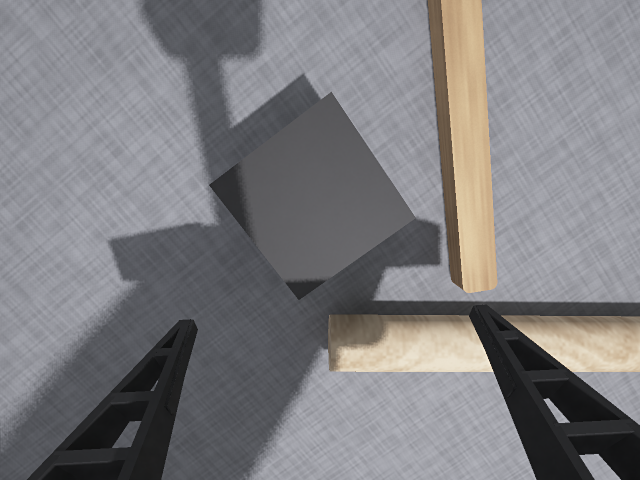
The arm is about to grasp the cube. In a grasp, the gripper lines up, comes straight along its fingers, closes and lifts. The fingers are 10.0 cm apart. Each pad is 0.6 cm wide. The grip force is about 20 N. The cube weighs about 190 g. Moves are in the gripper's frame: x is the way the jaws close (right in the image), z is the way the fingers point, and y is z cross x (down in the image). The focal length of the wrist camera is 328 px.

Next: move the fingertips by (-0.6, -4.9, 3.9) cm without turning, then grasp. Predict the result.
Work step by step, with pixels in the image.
Open fingertips: (167, 148) and (448, 137)
Their height above the table: 7.1 cm
Way in: clear.
Between the pads: nothing. They close 1.1 cm short of it.
Answer: The fingers miss it, and close on air.

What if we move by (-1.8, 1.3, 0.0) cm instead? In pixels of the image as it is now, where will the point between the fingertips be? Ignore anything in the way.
(288, 340)

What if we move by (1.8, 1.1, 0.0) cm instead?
(381, 332)

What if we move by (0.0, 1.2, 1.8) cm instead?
(331, 299)
